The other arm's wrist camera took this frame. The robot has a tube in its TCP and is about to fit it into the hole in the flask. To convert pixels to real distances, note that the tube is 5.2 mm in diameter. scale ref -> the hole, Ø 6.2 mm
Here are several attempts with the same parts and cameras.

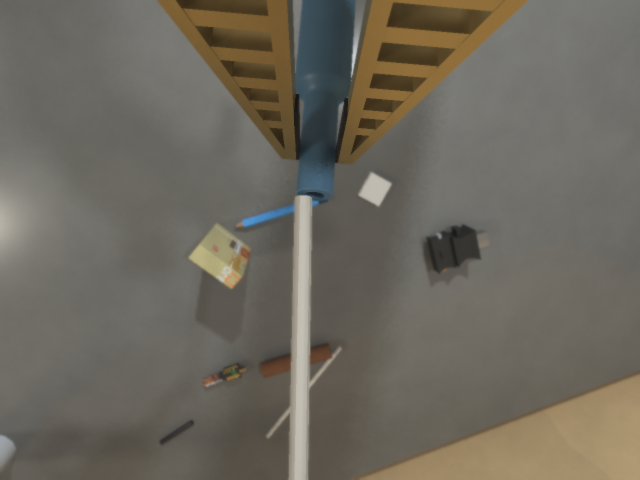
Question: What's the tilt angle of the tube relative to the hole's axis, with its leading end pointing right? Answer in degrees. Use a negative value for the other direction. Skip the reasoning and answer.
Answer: -3
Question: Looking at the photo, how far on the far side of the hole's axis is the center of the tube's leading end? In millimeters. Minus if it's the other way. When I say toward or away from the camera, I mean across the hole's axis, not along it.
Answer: +1
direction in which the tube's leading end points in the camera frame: [0.01, -0.99, 0.14]
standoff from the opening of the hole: 1 mm

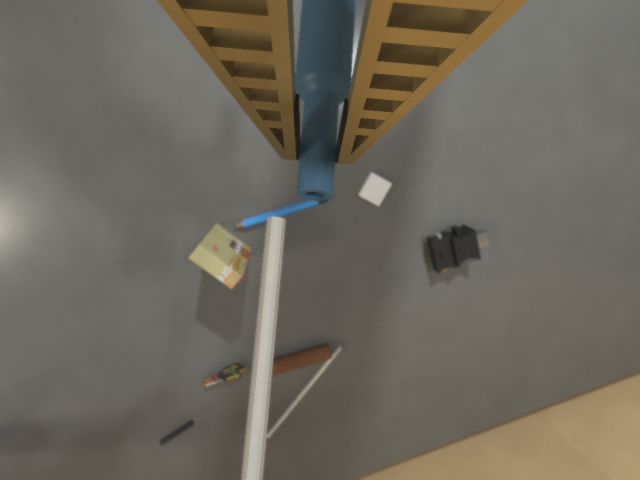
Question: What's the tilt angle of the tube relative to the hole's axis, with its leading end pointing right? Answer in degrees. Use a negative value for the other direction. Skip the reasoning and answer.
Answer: 0
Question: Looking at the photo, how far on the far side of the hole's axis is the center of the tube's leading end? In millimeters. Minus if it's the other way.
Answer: -3
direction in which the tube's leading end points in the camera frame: [0.07, -0.98, 0.18]
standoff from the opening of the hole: 9 mm

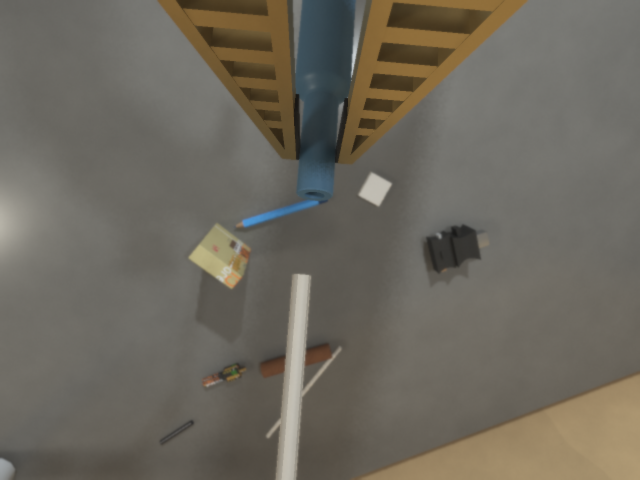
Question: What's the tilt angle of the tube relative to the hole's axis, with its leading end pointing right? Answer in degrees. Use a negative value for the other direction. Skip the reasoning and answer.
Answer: 0
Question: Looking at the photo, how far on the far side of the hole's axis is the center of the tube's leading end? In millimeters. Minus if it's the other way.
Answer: -1
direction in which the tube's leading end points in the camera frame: [0.07, -0.98, 0.18]
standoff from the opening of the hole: 24 mm

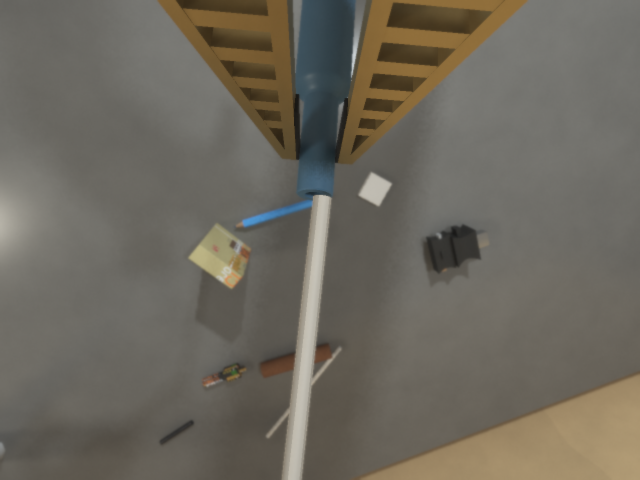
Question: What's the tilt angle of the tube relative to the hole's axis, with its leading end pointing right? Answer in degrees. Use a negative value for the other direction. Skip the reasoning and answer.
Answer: +2
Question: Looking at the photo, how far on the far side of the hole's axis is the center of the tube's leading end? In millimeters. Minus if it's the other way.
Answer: -5
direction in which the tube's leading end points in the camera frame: [0.11, -0.99, 0.10]
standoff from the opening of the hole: 2 mm

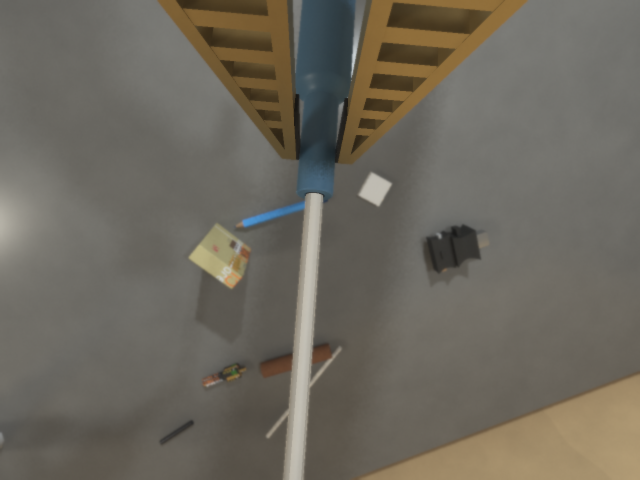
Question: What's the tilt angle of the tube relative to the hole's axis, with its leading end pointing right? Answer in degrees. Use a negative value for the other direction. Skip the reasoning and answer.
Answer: 0
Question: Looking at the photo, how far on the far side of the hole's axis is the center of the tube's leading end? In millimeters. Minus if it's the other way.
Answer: 0
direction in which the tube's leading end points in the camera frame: [0.07, -0.98, 0.18]
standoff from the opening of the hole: 0 mm
